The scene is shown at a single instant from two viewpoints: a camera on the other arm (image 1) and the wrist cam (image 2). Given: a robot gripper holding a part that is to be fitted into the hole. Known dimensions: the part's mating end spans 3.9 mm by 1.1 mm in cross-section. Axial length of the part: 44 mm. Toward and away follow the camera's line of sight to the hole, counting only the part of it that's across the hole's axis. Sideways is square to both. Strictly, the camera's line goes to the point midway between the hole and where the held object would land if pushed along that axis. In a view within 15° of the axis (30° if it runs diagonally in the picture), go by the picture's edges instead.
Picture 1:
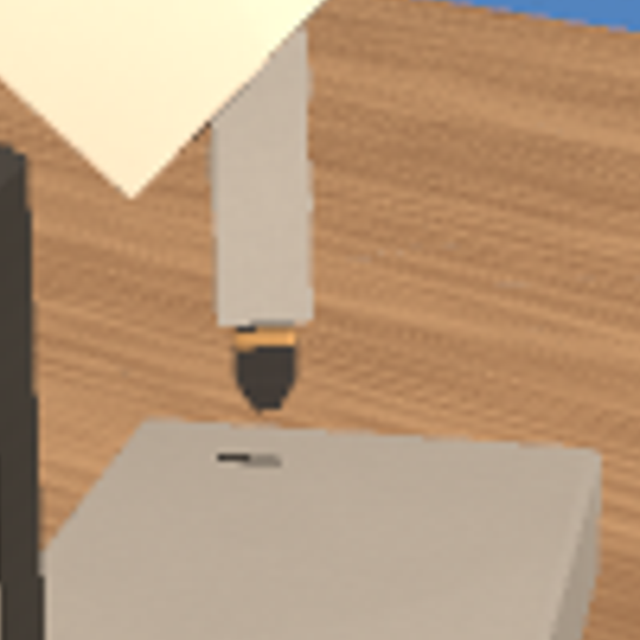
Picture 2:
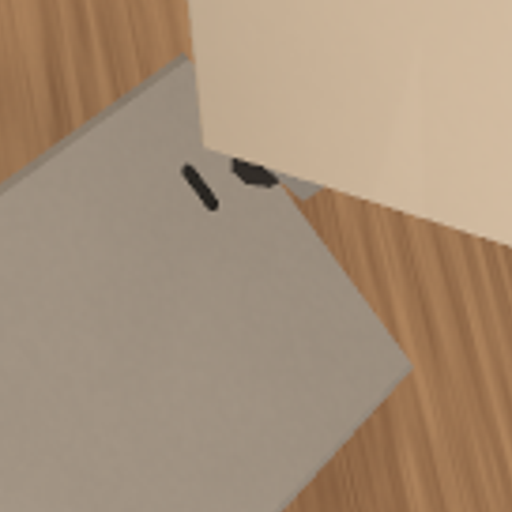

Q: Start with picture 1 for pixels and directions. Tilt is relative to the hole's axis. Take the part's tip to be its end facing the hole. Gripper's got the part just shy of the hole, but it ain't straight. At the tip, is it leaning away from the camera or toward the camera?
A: Away
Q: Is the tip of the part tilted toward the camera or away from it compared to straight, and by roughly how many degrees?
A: Away from the camera, 13°
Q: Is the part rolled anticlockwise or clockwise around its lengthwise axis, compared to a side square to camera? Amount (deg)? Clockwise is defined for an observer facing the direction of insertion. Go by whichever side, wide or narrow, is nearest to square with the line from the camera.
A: Can't tell exactly from this view: probably between 12 degrees clockwise and 36 degrees anticlockwise. A closer look or another angle would help.
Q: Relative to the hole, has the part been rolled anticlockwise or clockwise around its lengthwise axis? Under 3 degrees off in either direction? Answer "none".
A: anticlockwise
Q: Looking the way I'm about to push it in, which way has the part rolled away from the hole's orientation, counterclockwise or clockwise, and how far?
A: Counterclockwise, 15°.
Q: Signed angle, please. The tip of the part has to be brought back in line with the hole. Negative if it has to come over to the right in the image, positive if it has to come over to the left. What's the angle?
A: 2°
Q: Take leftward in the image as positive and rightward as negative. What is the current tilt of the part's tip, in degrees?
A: -2°
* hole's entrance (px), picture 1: (248, 459)
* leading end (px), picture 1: (266, 409)
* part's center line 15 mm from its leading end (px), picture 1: (260, 196)
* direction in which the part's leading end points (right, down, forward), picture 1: [0.03, 0.90, 0.44]
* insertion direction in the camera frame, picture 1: [-0.01, 0.97, 0.23]
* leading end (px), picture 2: (240, 175)
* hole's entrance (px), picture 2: (200, 187)
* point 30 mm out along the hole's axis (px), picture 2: (471, 15)
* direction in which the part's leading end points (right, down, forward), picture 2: [-0.53, 0.25, 0.81]
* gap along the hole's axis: 3.0 mm
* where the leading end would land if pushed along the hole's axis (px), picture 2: (216, 190)
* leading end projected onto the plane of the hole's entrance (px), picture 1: (266, 454)
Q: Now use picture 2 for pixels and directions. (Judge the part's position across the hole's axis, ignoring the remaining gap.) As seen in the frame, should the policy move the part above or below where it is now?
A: Above
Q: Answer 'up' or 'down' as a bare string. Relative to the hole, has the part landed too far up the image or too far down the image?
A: down
